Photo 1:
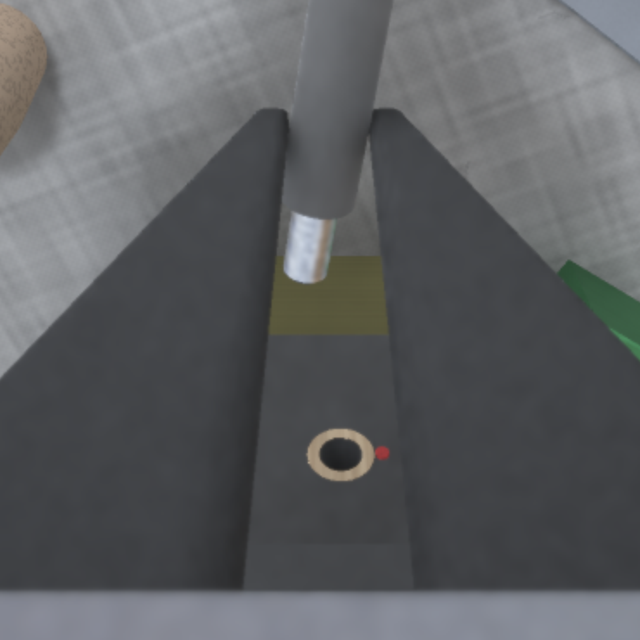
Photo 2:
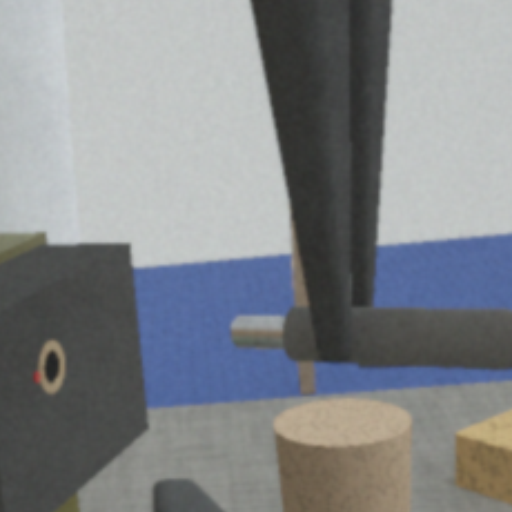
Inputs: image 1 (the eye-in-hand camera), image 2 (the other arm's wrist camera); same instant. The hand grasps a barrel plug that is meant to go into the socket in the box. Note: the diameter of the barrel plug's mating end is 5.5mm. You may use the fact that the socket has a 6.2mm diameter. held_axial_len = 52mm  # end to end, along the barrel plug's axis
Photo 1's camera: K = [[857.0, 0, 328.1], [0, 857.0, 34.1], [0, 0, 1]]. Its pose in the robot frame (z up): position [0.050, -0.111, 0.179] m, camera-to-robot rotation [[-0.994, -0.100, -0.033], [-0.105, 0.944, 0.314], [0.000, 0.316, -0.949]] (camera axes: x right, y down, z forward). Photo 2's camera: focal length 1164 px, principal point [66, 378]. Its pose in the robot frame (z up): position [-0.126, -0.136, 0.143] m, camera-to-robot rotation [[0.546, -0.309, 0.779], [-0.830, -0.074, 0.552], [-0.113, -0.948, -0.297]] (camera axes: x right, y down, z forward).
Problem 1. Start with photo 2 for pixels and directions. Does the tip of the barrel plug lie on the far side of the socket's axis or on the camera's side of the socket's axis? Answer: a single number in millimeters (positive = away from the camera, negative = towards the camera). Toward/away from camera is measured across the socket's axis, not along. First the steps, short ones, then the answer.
Photo 2: leading end at [235, 331], socket at [51, 366]
Photo 1: leading end at [304, 274], socket at [340, 454]
Let g be the gap along the axis, d the offset away from photo 2's camera, and s the offset downward in photo 2
s ≈ -7.2 mm
In photo 2 it looks 30.9 mm out along the axis: 0.88 g + 0.48 d + 0.01 s = 30.9
In photo 1 it looks -4.7 mm across the axis (right is positive): -0.96 d + 0.29 s = -4.7
Solving: g = 33.7 mm, d = 2.7 mm
Answer: 2.7
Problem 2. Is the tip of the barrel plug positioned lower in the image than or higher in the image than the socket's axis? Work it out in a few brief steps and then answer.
Leading end at [235, 331], socket at [51, 366]
Gap along the axis ≈ 33.8 mm
Pushed straight in, it lands at [60, 327]
Its miss has a component of 39.4 px up in the image
Scale that way ≈ 5.48 px/mm
Offset = 39.4 / 5.48 = 7.2 mm
Answer: Higher
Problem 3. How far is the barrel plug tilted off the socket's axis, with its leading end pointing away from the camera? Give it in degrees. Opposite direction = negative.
9
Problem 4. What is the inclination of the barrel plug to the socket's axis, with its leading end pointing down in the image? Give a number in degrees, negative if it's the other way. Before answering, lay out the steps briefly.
Leading end at [235, 331]
30 mm back along its center line: [407, 336]
If it were straight, that would be at [415, 336]
The difference has a component of 1.5 px down in the image
At about 6.41 px/mm, that's 1.5 / 6.41 = 0.2 mm
Its rear end leans asin(0.2 / 30) = 0° that way
Answer: 0
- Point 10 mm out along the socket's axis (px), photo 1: [341, 396]
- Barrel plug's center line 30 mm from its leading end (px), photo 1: [342, 51]
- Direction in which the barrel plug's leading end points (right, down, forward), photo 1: [-0.15, 0.92, 0.35]
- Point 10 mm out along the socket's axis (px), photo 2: [101, 369]
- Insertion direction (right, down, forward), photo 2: [-0.88, -0.04, 0.47]
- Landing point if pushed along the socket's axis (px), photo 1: [306, 488]
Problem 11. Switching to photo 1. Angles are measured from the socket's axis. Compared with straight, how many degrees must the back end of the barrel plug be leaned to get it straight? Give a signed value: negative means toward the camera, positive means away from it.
+2°
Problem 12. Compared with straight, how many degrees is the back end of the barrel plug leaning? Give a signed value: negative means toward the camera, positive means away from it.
-2°
